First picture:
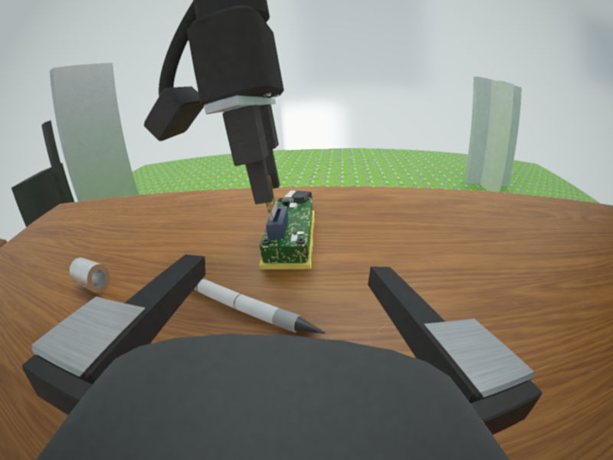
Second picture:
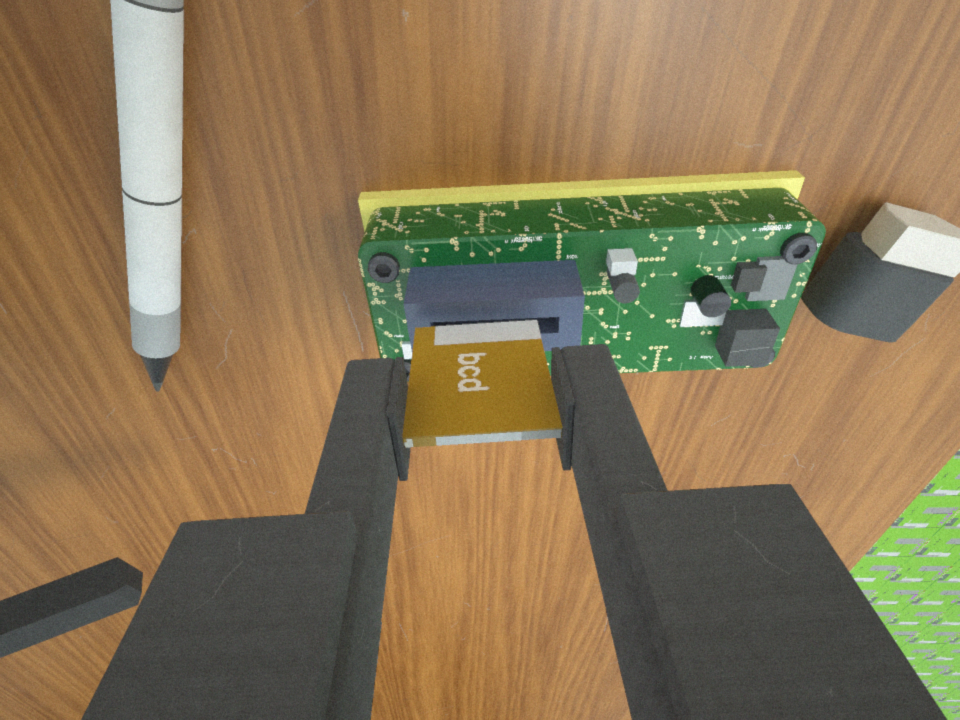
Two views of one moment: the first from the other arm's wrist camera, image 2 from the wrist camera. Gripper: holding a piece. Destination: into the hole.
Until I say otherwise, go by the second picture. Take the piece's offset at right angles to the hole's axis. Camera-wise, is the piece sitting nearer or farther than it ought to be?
nearer
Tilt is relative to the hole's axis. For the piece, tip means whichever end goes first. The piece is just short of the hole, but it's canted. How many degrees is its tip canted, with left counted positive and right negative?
+1.9°
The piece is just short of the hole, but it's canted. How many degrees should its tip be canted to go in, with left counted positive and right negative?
-1.9°
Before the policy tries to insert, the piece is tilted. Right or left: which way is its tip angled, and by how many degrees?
Left, 1.9 degrees
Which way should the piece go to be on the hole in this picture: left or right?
right
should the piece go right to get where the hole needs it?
yes
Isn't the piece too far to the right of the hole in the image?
No
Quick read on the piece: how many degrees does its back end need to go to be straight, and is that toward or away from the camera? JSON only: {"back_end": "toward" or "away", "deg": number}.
{"back_end": "away", "deg": 6.0}
